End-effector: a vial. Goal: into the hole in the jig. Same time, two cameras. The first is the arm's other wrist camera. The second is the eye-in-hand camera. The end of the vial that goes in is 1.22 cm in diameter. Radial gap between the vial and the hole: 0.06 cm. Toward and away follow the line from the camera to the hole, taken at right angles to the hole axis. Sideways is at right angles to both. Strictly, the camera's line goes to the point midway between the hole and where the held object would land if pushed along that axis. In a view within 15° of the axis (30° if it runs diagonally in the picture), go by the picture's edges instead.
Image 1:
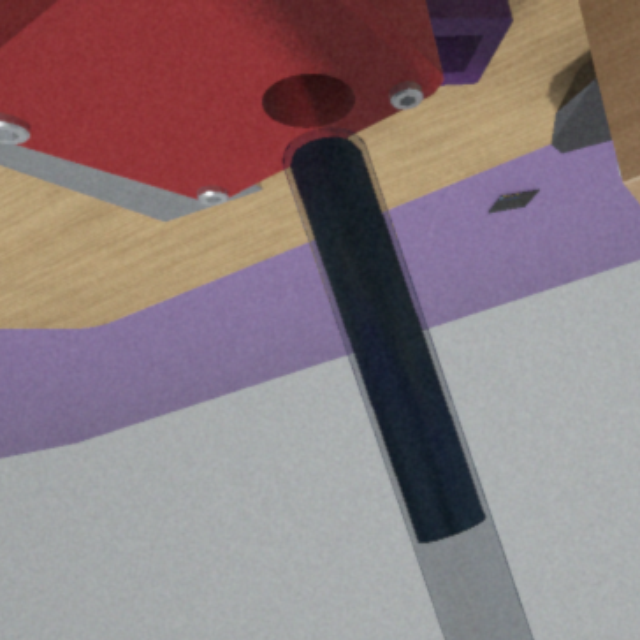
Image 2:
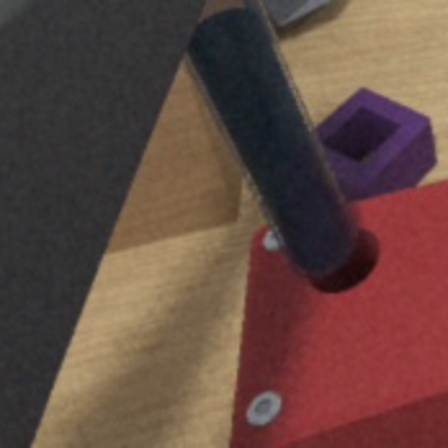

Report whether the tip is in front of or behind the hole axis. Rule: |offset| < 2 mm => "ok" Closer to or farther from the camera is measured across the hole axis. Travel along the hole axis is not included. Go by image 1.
In front
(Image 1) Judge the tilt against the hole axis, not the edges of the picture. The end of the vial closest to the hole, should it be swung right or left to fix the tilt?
It should be swung right.
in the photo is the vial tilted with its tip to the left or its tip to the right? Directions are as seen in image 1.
left
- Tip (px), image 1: (323, 150)
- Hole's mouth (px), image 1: (309, 102)
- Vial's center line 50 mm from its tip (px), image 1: (435, 479)
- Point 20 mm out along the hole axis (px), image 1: (341, 234)
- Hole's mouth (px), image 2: (343, 259)
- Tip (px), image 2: (324, 248)
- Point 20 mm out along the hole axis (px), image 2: (325, 199)
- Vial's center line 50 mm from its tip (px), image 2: (239, 67)
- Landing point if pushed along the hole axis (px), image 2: (332, 273)
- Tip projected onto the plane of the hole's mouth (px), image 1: (308, 89)
